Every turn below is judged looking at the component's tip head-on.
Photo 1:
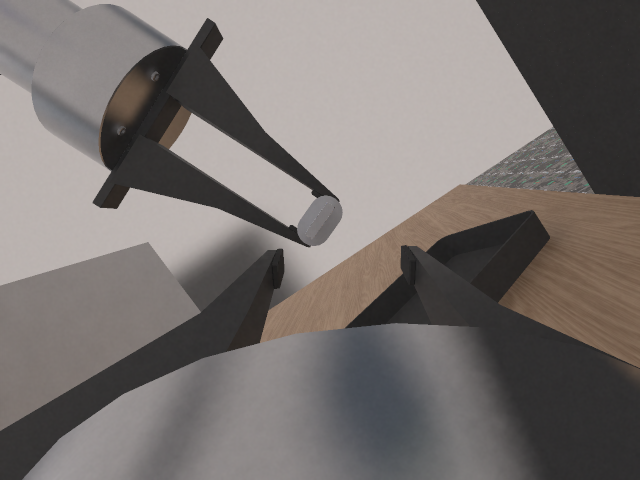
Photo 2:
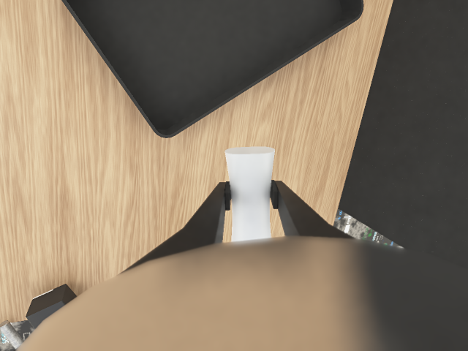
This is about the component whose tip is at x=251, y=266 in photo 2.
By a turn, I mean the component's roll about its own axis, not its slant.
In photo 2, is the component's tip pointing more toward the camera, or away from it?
Away
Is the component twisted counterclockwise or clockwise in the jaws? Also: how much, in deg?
Clockwise, 3°
